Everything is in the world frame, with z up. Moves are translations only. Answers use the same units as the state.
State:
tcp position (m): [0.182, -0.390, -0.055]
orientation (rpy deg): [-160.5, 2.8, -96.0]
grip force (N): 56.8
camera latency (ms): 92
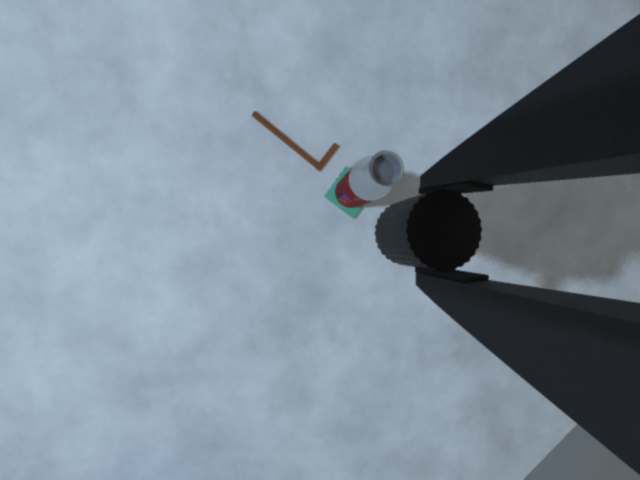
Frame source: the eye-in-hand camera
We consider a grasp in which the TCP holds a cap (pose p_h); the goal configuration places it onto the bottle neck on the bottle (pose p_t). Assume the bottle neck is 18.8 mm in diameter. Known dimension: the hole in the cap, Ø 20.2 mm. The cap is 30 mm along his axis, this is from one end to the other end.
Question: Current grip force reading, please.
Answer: 56.8 N
